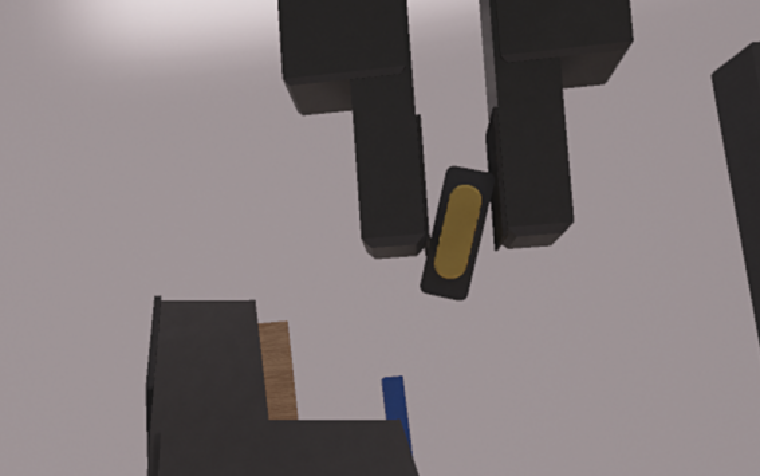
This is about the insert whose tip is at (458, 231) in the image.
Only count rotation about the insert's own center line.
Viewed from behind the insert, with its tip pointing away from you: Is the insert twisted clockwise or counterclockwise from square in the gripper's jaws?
Counterclockwise
